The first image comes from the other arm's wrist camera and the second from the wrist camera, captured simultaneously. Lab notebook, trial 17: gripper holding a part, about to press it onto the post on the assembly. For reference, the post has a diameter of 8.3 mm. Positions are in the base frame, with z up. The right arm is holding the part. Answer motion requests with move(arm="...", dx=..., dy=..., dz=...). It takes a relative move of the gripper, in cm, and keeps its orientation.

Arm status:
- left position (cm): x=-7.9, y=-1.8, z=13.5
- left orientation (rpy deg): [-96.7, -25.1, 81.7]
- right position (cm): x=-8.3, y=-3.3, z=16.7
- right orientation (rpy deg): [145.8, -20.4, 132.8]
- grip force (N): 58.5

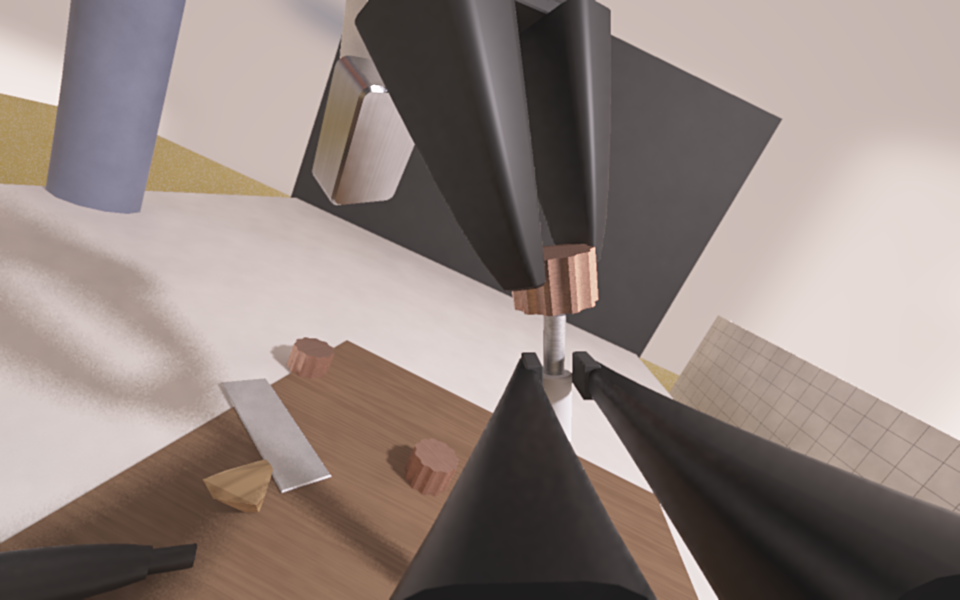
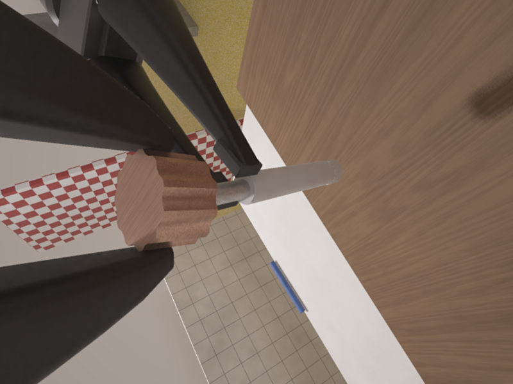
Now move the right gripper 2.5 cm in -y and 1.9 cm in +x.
move(arm="right", dx=1.9, dy=-2.5, dz=0.0)
